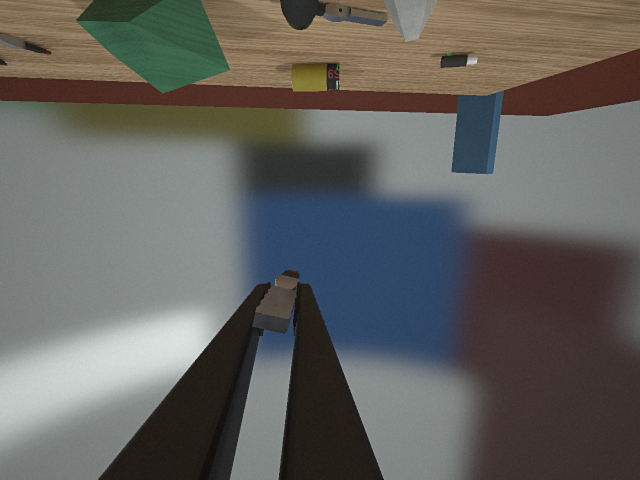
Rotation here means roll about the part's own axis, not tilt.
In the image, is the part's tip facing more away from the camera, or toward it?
away
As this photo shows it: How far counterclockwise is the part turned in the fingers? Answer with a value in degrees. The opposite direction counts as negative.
-13
